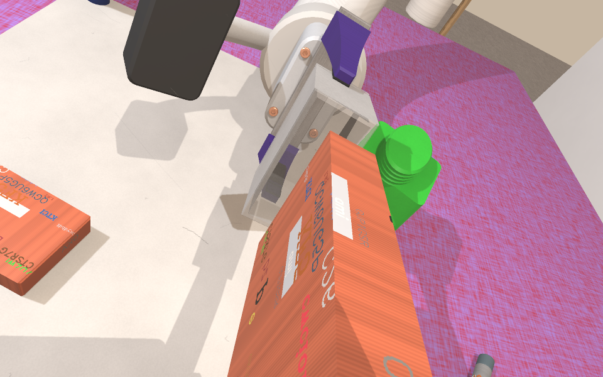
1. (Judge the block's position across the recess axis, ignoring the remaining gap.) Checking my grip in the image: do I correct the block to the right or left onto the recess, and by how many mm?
Left, 3.0 mm
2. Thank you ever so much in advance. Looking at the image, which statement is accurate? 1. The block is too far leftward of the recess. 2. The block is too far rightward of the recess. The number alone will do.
2
